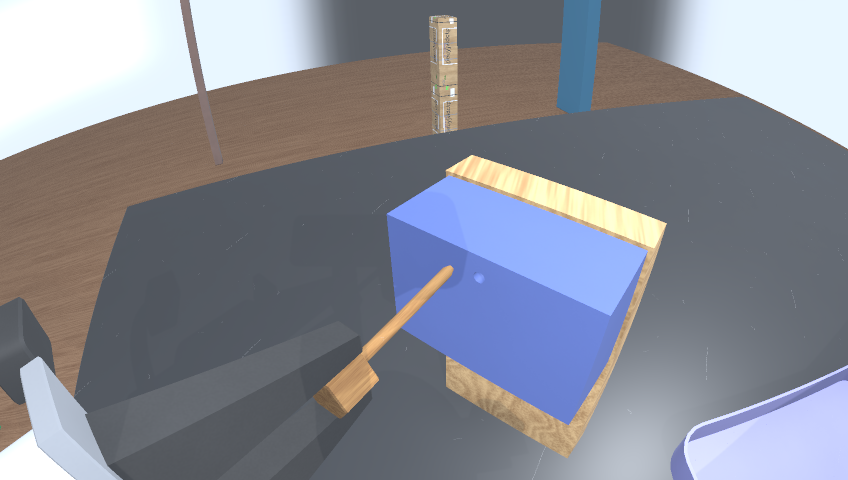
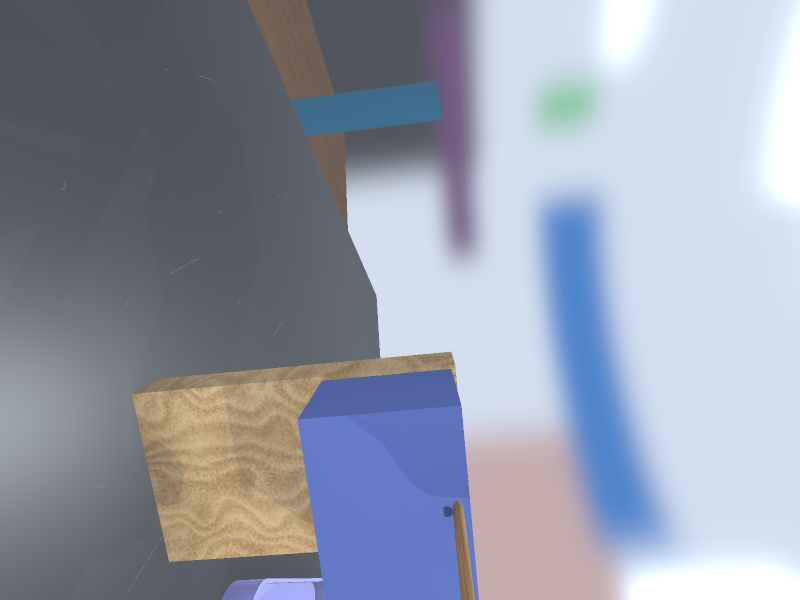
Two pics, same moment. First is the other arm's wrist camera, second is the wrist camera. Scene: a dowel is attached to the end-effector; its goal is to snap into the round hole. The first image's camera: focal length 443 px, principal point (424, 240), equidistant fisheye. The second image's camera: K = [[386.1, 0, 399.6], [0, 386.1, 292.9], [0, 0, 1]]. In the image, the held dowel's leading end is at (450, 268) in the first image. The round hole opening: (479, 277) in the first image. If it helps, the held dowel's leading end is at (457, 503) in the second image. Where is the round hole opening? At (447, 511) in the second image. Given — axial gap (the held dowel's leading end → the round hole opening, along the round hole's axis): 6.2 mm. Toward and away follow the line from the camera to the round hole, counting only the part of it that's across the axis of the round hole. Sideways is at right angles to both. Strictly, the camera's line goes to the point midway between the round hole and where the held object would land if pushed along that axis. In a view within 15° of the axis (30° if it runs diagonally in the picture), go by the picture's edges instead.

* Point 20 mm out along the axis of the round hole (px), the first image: (445, 308)
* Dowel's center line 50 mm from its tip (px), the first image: (357, 362)
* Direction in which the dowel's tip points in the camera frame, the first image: [0.58, -0.52, 0.63]
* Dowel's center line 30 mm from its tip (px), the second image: (465, 575)
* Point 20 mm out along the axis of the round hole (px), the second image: (451, 551)
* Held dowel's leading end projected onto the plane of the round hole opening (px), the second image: (455, 492)
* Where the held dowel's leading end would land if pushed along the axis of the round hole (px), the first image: (460, 259)
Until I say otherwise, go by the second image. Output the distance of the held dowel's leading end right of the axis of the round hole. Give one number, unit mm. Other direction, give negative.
4.5
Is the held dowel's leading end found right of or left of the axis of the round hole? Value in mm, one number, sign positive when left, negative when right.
-4.5
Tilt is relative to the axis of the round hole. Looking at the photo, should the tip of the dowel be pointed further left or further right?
It should be pointed further left.
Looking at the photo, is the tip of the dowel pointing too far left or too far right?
It's pointing too far right.
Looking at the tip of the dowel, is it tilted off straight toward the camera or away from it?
Toward
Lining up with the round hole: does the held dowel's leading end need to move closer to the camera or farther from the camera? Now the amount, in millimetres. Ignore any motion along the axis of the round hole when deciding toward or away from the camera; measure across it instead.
Farther, 8.2 mm
